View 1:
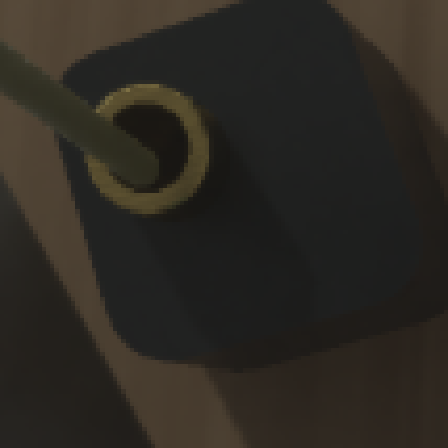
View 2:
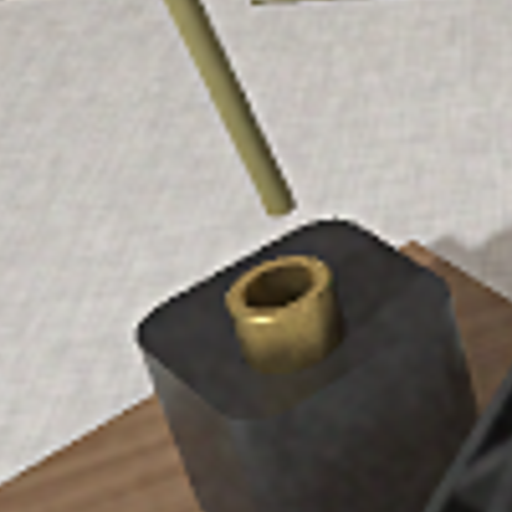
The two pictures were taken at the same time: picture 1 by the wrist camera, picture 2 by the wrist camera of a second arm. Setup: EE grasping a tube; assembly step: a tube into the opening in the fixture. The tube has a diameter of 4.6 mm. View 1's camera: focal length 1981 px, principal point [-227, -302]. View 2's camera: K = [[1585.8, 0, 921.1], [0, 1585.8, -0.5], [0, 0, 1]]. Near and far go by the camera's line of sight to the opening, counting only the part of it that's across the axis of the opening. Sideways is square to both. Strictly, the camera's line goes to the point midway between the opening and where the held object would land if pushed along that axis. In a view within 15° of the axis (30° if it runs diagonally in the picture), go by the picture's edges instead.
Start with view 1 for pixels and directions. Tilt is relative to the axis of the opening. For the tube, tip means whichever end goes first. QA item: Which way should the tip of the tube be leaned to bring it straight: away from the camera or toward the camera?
The tip should be leaned 6° away from the camera.

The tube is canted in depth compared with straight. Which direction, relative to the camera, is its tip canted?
Toward the camera

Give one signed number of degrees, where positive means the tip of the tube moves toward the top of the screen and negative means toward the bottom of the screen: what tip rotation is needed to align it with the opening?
5

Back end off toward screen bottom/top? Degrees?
Toward screen top, 5°

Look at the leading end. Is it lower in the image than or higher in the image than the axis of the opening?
lower

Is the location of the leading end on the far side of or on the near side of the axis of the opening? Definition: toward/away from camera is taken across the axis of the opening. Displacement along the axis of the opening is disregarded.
near side
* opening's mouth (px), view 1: [145, 147]
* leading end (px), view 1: [141, 168]
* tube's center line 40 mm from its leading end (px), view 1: [13, 75]
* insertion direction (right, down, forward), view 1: [0.44, 0.32, 0.84]
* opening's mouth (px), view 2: [278, 286]
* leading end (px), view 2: [281, 208]
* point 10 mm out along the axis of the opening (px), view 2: [263, 237]
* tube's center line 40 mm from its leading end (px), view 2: [185, 6]
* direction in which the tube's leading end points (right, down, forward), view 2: [0.12, 0.81, 0.58]
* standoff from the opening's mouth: 12.1 mm
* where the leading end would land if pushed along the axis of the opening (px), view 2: [299, 267]
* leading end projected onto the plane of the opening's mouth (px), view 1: [169, 180]

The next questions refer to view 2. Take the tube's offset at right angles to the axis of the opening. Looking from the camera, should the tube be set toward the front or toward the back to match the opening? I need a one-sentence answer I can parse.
It should be set toward the front.

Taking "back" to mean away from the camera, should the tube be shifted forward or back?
forward
